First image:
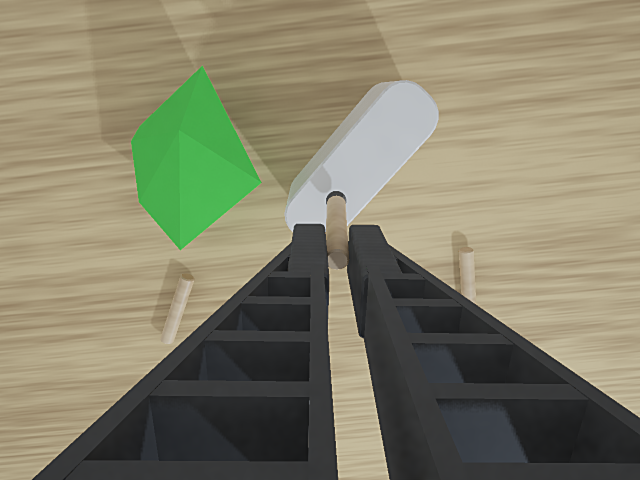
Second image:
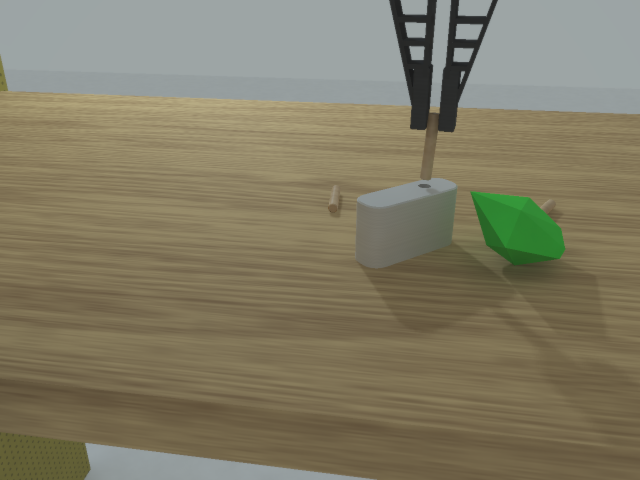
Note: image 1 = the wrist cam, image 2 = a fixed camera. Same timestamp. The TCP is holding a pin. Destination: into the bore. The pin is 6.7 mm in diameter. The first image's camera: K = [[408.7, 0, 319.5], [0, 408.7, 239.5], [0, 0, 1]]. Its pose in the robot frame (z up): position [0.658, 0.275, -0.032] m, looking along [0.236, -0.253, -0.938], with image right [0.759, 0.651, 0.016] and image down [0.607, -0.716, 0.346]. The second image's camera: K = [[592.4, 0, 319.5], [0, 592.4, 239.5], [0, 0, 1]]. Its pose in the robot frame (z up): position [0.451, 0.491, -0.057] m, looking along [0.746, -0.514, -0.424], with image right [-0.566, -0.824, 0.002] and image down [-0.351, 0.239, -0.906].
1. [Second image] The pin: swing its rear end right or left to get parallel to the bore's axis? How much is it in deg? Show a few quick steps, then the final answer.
Tip at x=425, y=179
30 mm back along its center line: x=432, y=128
If it were straight, that would be at x=429, y=129
The difference has a component of 3.0 px right
At about 1.78 px/mm, that's 3.0 / 1.78 = 1.7 mm
Its rear end leans asin(1.7 / 30) = 3° that way, so its tip points left
So: Left, 3°

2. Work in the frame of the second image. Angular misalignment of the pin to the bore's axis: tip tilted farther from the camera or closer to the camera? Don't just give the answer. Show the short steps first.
If it were straight, the pin would be seen about 71° from end-on
It's seen about 79° from end-on
Its rear end leans 79 - 71 = 8° farther from the camera, so its tip points closer to the camera
So: Closer

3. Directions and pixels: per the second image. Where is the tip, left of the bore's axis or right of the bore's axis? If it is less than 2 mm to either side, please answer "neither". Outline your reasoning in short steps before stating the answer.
Tip at x=425, y=179, bore at x=424, y=186
Gap along the axis ≈ 4.3 mm
Pushed straight in, it lands at x=424, y=186
Its miss has a component of 0.3 px right
Scale that way ≈ 1.71 px/mm
Offset = 0.3 / 1.71 = 0.2 mm
So: neither

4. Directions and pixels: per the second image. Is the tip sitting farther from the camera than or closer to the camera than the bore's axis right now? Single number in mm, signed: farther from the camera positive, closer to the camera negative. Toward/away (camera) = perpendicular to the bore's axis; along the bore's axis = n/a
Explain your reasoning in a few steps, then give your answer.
The second image: tip at x=425, y=179, bore at x=424, y=186
The first image: tip at x=336, y=203, bore at x=336, y=200
Let g be the gap along the axis, d the offset away from the second image's camera, and s the offset to the right in the second image
s ≈ 0.2 mm
In the second image it looks 4.0 mm out along the axis: 0.94 g + 0.33 d = 4.0
In the first image it looks 1.0 mm out along the axis: 0.26 g + 0.96 d - 0.13 s = 1.0
Solving: g = 4.3 mm, d = -0.1 mm
So: -0.1
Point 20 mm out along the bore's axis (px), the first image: x=339, y=217
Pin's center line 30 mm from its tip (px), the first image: x=336, y=245
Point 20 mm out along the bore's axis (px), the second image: x=427, y=153
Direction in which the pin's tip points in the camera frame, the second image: [-0.08, 0.95, 0.30]
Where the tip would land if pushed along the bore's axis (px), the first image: x=335, y=200

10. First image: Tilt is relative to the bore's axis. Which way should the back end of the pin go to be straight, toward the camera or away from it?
Toward the camera, by 8°.
